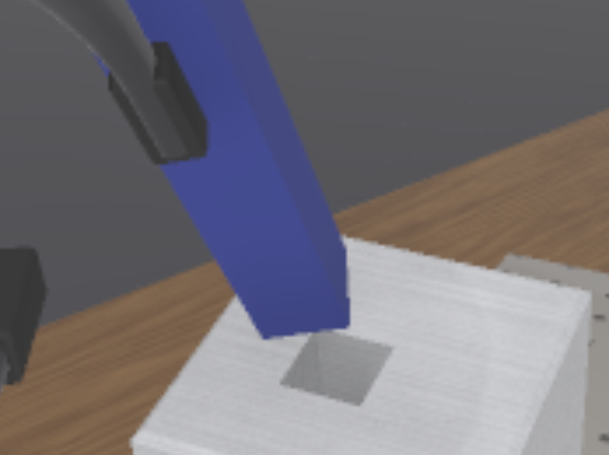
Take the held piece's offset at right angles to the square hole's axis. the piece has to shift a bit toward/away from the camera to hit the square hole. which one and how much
toward, 2.2 mm
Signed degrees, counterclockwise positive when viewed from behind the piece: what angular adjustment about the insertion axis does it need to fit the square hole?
-24
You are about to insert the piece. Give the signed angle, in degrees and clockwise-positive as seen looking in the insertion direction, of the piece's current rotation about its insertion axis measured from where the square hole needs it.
-24°
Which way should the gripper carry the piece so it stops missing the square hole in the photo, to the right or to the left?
It should carry it to the right.
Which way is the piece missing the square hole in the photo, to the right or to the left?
It's missing it to the left.
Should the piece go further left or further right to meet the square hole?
right
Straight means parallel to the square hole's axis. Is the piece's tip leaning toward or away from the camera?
It's leaning away from the camera.
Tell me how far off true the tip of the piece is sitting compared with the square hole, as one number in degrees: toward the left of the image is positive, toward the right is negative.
-10°
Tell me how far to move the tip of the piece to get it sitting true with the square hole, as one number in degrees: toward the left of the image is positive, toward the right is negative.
10°
